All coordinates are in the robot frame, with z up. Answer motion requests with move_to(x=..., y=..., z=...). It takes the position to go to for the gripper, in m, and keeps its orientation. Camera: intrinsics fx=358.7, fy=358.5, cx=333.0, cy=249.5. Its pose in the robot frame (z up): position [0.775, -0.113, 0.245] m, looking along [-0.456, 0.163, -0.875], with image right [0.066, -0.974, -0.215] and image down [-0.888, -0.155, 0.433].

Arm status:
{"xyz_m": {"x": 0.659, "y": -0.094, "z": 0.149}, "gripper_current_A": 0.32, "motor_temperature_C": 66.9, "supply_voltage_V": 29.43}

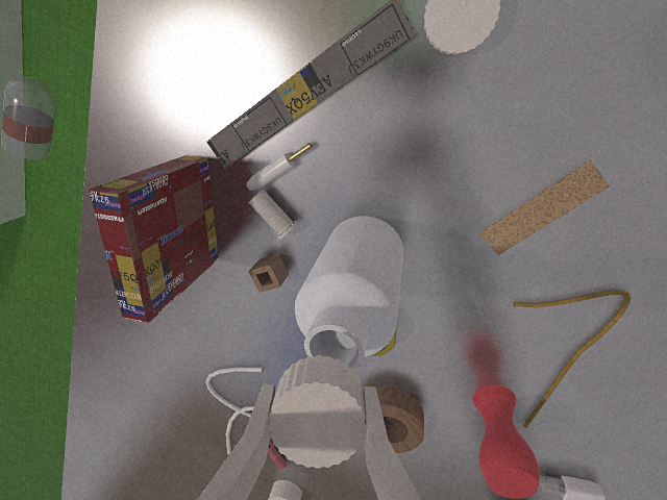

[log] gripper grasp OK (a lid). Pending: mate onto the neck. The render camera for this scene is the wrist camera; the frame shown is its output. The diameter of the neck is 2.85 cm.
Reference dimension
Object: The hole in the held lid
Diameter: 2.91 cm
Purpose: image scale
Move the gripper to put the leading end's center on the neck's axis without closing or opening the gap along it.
move_to(x=0.659, y=-0.094, z=0.149)

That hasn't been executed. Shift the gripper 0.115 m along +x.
move_to(x=0.774, y=-0.094, z=0.149)
